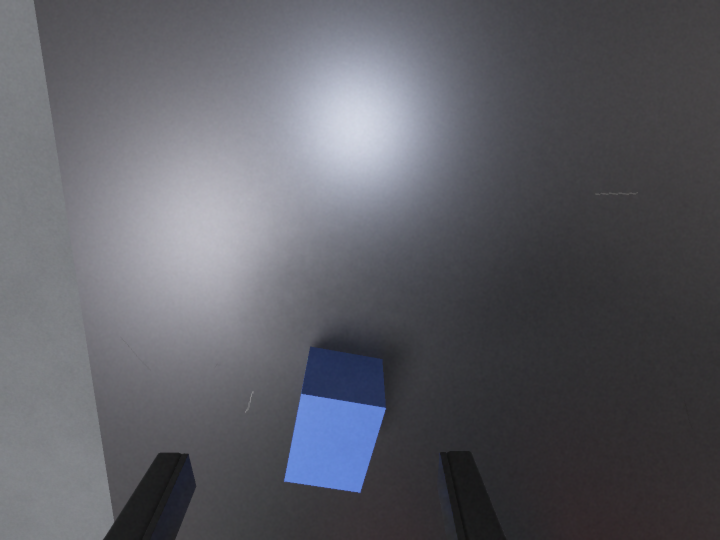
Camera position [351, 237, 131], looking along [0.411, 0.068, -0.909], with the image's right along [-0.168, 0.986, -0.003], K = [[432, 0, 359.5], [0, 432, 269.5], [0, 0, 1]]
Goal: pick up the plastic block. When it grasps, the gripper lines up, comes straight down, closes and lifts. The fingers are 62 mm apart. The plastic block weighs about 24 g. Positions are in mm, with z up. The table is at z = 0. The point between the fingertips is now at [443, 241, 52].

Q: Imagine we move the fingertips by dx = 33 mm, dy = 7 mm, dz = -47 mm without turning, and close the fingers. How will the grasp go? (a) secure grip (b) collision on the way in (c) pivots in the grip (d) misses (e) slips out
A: a

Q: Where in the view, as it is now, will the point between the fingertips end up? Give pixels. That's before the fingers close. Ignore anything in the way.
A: [335, 430]

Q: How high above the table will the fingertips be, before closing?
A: 5 mm
